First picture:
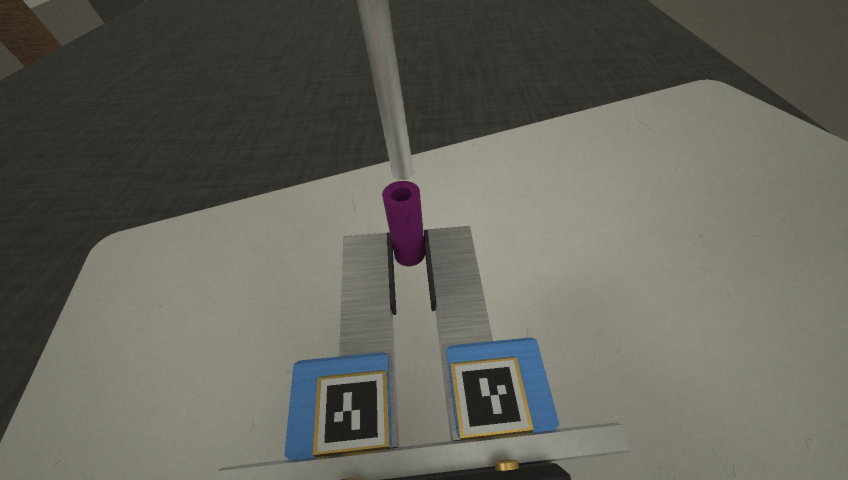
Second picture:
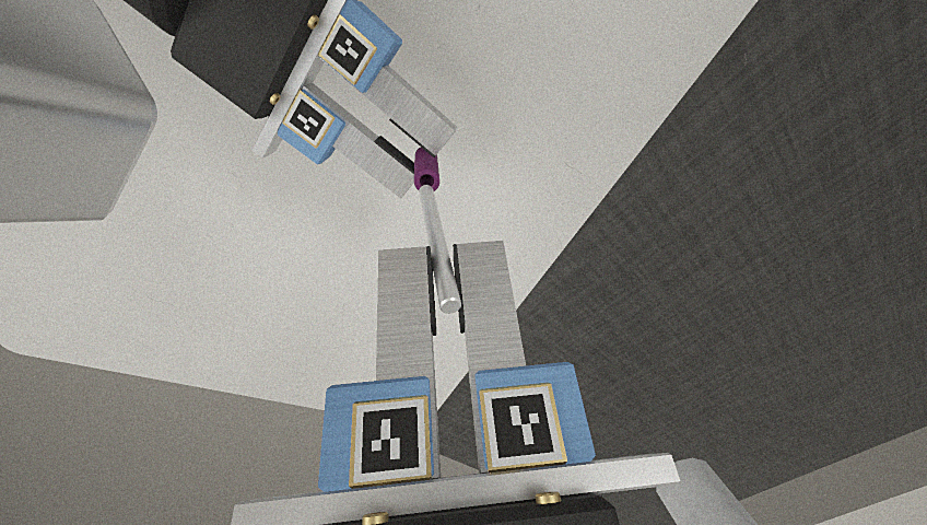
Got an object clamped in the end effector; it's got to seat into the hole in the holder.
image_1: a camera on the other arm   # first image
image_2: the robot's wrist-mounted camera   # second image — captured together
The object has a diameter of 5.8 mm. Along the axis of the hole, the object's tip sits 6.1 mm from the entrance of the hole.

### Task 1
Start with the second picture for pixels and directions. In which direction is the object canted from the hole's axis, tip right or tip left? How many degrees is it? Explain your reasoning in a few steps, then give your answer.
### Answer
Tip at [426, 190]
50 mm back along its center line: [442, 267]
If it were straight, that would be at [427, 266]
The difference has a component of 14.5 px right
At about 3.4 px/mm, that's 14.5 / 3.4 = 4.3 mm
Its back end leans asin(4.3 / 50) = 5° that way, so its tip points left
So: 5 deg left

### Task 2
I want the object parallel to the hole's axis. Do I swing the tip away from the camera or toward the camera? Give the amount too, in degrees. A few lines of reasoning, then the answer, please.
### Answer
If it were straight, the object would be seen about 26° from end-on
It's seen about 27° from end-on
Its back end leans 27 - 26 = 1° away from the camera, so its tip points toward the camera
So: 1 deg away

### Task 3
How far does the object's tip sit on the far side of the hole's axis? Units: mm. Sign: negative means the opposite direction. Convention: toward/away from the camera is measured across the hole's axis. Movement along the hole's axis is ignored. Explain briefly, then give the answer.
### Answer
The second picture: tip at [426, 190], hole at [426, 181]
The first picture: tip at [403, 174], hole at [401, 192]
Let g be the gap along the axis, d the offset away from the second picture's camera, and s the offset to the right in the second picture
s ≈ -0.5 mm
In the second picture it looks 3.6 mm out along the axis: 0.41 g + 0.91 d = 3.6
In the first picture it looks 4.8 mm out along the axis: 0.76 g + 0.38 d + 0.53 s = 4.8
Solving: g = 6.0 mm, d = 1.2 mm
So: 1.2
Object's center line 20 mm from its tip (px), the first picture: [390, 100]
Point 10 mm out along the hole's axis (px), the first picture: [396, 163]
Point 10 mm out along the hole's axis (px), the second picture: [427, 192]
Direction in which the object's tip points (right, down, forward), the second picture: [-0.18, -0.61, 0.77]
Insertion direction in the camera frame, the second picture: [-0.09, -0.60, 0.79]
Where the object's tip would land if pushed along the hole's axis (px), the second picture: [425, 184]
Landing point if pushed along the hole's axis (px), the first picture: [405, 191]

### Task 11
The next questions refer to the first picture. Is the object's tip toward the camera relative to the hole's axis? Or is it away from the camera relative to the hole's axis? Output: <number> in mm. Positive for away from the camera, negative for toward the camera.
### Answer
0.3

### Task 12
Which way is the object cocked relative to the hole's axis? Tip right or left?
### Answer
Right
